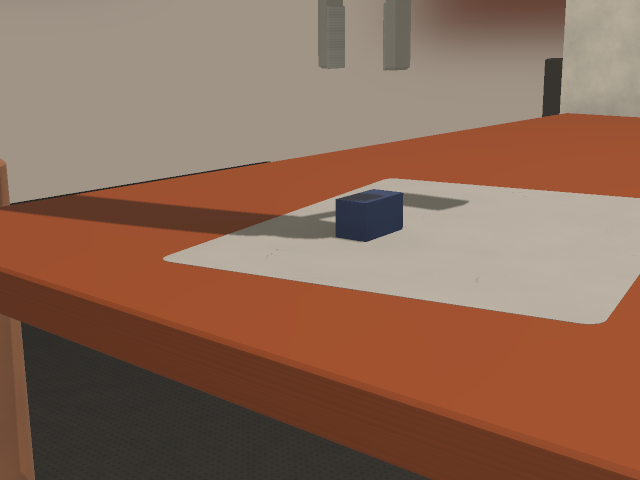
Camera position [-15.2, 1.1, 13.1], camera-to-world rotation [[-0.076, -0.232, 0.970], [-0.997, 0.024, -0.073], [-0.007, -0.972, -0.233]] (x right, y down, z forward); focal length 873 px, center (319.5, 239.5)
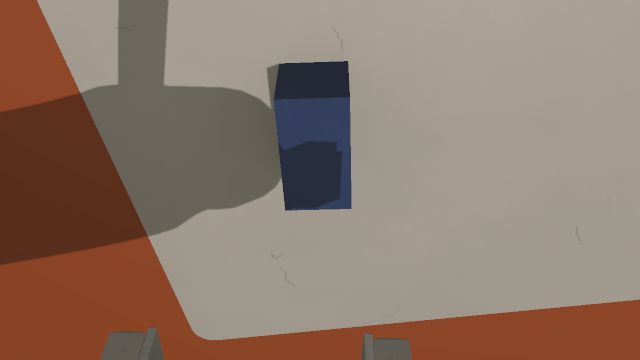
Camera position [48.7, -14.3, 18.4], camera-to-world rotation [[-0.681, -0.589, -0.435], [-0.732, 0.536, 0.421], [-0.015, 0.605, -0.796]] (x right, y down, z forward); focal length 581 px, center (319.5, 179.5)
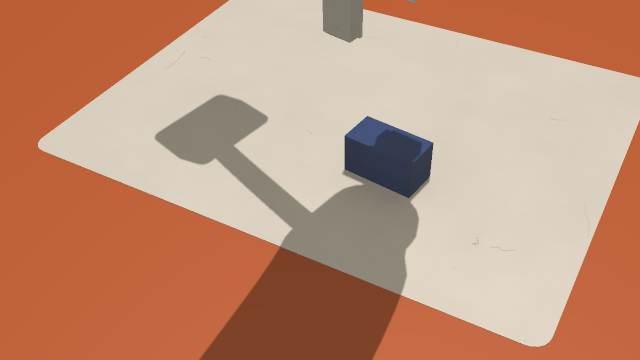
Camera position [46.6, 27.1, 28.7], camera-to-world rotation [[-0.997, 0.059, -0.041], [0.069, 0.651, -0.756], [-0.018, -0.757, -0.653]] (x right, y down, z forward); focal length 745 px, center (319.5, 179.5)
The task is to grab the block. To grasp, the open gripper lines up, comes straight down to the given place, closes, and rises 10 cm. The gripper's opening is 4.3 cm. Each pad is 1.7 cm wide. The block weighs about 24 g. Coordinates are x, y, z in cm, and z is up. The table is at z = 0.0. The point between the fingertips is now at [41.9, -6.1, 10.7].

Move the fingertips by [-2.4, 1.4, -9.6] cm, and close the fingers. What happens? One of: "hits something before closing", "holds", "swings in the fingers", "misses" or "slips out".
holds

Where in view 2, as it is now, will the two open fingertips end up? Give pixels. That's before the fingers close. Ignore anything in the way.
[250, 182] and [364, 185]

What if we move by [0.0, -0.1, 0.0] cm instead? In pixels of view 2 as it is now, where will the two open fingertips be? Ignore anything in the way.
[166, 349] and [365, 354]
